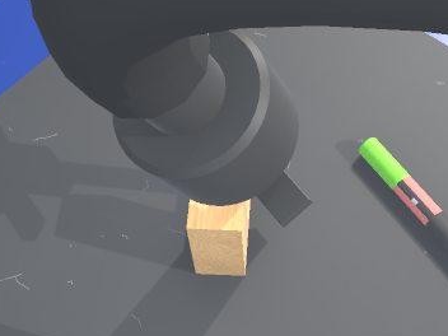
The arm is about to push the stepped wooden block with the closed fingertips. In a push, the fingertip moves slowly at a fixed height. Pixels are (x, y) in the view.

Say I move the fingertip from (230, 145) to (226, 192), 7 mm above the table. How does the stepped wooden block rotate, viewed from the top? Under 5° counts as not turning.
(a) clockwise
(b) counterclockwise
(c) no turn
c
